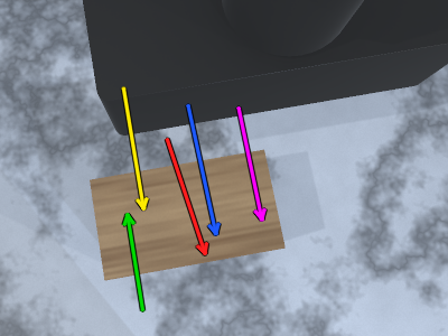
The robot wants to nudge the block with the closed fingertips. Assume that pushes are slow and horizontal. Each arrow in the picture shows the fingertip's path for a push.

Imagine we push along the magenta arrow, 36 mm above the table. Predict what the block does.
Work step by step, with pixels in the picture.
The push goes from [238, 107] to [261, 219].
In the picture, it goes mostly down.
The center of mass is at [185, 219].
The push's line passes right of the center of mass.
Pushing down, right of the center of mass, turns it clockwise.
Answer: It slides, and turns clockwise by about 35° (seen from above).
